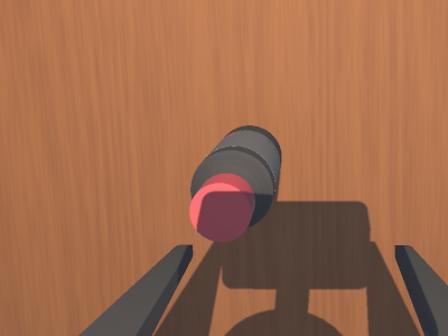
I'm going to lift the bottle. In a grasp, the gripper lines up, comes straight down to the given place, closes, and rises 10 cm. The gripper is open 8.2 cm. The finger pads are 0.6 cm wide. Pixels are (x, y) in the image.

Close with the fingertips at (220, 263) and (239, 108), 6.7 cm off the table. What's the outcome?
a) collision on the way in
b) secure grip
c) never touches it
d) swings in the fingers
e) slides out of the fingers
b
